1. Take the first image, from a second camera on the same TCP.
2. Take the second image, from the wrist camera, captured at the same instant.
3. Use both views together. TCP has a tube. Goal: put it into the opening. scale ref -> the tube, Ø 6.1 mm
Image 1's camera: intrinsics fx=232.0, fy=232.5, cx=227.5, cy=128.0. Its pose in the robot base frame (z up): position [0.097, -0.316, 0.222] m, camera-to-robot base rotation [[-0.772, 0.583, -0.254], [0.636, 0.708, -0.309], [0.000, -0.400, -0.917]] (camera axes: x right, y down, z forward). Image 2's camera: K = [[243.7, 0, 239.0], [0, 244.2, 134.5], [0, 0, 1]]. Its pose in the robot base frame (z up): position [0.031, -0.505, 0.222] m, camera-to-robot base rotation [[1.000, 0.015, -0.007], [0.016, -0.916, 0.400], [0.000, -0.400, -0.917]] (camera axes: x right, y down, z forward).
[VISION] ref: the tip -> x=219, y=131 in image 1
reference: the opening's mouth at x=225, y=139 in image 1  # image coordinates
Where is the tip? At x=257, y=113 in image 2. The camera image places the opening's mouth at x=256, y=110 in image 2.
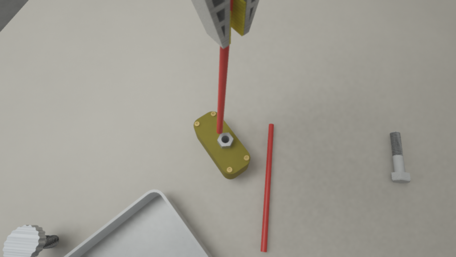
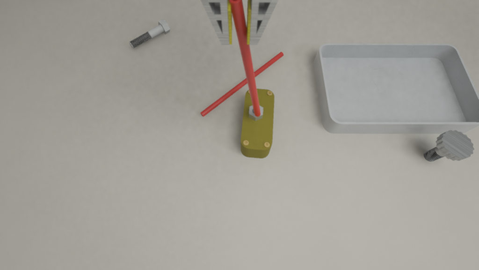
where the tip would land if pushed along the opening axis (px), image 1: x=219, y=134
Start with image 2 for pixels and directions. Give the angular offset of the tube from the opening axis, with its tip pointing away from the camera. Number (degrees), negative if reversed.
5.7
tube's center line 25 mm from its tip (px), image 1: x=220, y=116
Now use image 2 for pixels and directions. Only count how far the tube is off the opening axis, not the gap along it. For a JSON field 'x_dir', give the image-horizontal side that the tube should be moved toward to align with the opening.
left
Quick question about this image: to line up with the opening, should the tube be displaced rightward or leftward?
It should be displaced leftward.
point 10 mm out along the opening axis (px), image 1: x=225, y=135
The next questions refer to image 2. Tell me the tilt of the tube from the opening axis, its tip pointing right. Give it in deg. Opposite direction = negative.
7.7
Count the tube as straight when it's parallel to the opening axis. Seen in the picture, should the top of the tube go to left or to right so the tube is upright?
right
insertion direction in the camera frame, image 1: [0.00, 0.40, 0.92]
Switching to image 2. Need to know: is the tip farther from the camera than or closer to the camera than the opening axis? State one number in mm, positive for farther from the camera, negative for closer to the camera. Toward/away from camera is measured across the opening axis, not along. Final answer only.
-7.6
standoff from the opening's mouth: 7.5 mm
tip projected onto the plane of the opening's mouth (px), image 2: x=257, y=117
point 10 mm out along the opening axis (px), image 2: x=256, y=105
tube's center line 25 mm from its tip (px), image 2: x=255, y=102
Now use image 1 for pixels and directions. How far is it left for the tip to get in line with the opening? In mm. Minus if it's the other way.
-5.3
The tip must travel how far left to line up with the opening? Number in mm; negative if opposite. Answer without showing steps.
-5.3
